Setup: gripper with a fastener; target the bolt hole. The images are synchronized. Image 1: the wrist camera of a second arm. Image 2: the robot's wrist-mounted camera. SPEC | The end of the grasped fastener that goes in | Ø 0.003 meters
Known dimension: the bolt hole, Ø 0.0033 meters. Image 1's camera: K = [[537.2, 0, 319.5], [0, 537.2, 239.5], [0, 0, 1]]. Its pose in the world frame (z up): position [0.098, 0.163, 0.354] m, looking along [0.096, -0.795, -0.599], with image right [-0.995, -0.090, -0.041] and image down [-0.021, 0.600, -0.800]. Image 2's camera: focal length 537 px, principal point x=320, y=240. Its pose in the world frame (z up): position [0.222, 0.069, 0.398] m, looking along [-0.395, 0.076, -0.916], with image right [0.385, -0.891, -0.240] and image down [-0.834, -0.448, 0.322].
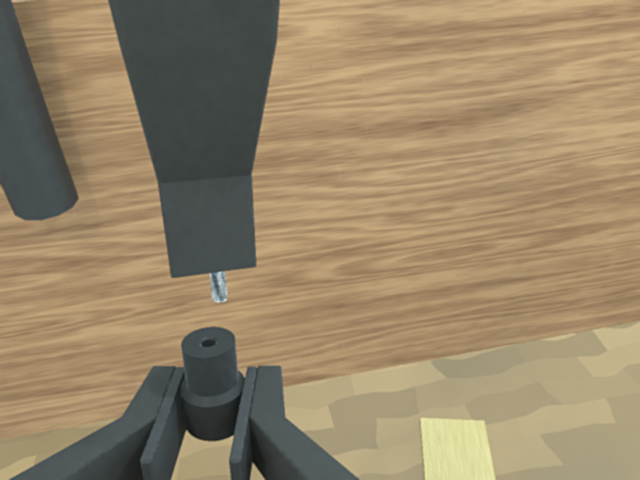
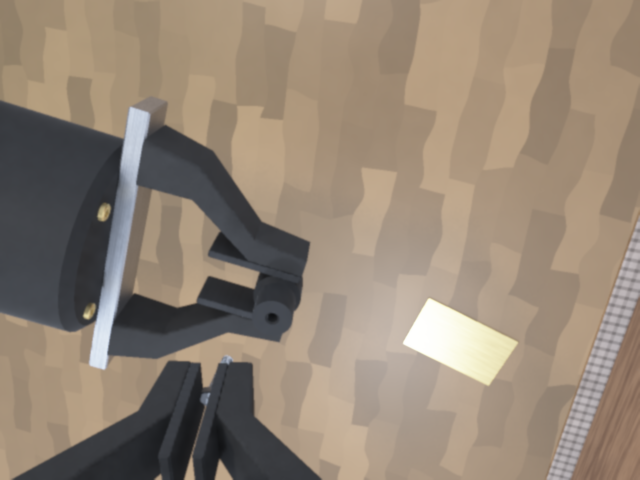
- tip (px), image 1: x=219, y=298
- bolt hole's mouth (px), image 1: x=208, y=341
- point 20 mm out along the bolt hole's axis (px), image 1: x=199, y=262
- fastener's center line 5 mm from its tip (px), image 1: x=217, y=277
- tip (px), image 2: x=227, y=359
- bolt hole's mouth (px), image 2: x=272, y=318
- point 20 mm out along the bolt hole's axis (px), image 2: x=262, y=361
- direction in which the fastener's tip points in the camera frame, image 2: [0.13, -0.42, 0.90]
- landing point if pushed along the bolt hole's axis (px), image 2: x=238, y=325
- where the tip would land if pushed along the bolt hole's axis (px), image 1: x=226, y=365
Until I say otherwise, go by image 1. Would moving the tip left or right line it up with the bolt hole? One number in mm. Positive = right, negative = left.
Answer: -3.3
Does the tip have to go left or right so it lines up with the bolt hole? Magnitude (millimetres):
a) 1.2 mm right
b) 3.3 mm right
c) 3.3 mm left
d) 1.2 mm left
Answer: c
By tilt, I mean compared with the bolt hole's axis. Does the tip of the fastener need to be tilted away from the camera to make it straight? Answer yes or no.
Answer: no
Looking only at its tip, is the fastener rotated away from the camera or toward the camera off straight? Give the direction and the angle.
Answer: Away from the camera, 5°
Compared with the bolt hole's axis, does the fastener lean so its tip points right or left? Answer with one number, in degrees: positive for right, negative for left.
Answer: 0
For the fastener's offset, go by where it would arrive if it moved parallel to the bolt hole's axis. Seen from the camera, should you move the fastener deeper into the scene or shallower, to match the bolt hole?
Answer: Deeper
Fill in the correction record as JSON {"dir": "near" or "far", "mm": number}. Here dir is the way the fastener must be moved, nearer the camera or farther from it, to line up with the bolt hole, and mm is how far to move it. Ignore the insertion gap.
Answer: {"dir": "far", "mm": 9.9}
